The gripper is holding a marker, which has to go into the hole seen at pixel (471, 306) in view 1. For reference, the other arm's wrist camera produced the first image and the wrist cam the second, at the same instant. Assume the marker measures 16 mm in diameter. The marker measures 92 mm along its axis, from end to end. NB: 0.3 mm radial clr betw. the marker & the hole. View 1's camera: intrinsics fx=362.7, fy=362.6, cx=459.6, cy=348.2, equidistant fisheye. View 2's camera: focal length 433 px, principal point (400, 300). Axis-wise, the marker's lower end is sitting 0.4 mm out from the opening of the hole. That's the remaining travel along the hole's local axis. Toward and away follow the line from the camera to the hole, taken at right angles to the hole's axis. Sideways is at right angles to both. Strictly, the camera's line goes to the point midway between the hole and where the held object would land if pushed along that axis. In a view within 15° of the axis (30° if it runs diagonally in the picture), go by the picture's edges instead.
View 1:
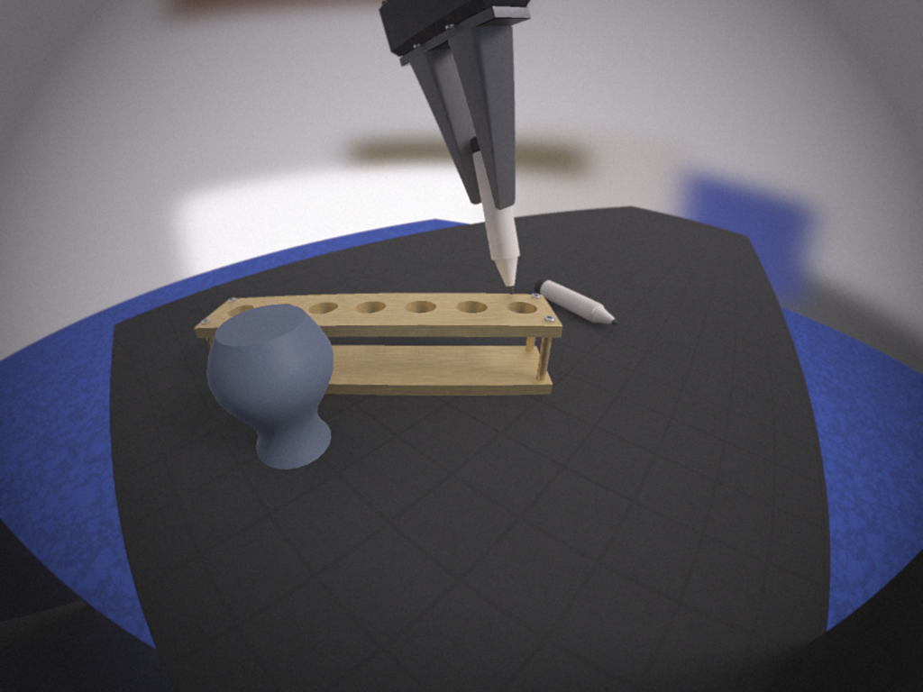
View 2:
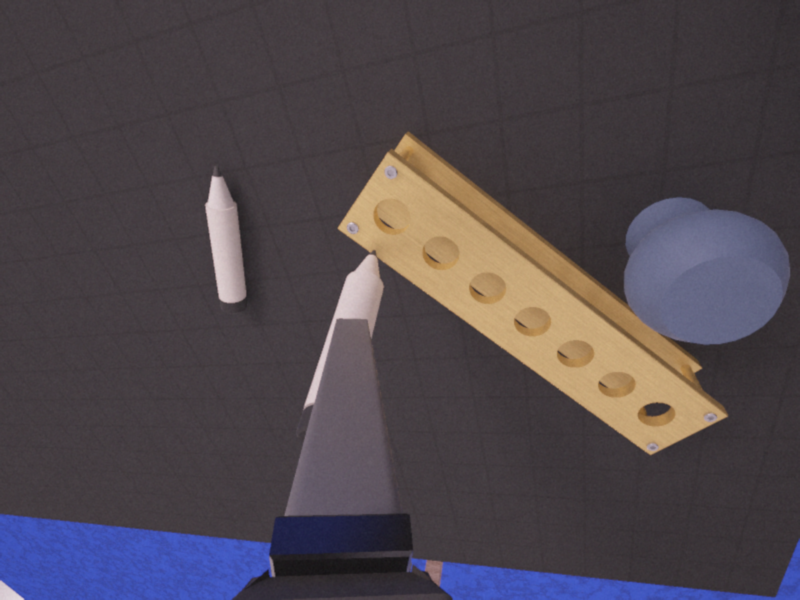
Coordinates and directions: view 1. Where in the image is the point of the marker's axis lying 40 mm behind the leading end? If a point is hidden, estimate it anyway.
(500, 225)
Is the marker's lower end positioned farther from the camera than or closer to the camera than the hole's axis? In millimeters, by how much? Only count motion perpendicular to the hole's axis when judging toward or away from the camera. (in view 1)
farther, 21.7 mm
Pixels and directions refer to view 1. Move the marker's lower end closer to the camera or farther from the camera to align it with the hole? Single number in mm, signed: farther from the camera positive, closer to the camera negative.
-21.7
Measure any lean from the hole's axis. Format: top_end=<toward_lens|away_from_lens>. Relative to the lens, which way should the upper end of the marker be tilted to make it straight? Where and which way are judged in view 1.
top_end=toward_lens
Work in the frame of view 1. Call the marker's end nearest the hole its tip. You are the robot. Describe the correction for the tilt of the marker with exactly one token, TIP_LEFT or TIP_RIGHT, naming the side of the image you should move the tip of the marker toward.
TIP_LEFT
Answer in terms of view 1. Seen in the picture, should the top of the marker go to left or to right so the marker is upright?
right
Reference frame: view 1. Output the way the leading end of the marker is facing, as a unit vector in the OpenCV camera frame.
[0.18, 0.93, 0.33]
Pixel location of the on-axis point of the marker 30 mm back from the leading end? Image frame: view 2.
(360, 298)
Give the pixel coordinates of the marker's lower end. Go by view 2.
(374, 250)
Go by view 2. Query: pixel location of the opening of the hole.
(440, 253)
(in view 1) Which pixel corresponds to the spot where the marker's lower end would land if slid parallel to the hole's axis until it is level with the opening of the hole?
(511, 295)
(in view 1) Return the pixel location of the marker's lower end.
(511, 294)
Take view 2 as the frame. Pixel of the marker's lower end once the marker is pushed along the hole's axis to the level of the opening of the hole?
(374, 250)
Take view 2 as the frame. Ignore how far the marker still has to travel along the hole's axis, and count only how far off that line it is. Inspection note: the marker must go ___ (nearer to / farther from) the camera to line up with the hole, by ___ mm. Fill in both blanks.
Nearer to, 12.8 mm
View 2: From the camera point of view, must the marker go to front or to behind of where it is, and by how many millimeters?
To front, 12.8 mm
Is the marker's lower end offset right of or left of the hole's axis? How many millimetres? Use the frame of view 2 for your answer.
left, 27.5 mm
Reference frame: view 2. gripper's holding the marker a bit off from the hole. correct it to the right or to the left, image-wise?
to the right
